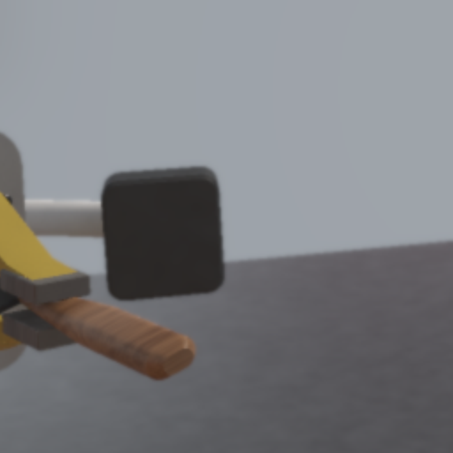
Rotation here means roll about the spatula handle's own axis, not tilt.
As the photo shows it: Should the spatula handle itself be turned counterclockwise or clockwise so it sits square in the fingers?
clockwise
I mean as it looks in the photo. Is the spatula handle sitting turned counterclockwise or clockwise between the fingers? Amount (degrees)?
counterclockwise, 18°
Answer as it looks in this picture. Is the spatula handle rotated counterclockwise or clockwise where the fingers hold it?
counterclockwise
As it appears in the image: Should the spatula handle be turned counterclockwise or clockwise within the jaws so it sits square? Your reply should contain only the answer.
clockwise
